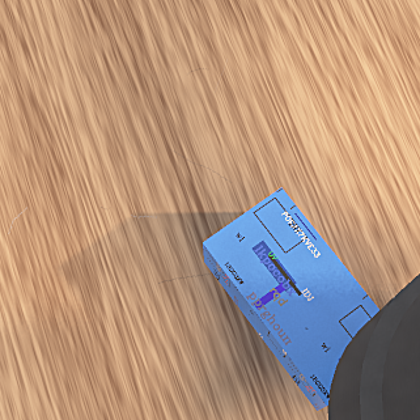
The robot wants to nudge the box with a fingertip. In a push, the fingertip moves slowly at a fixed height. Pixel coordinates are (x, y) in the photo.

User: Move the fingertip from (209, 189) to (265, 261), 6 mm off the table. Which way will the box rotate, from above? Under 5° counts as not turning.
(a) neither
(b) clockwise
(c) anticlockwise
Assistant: a
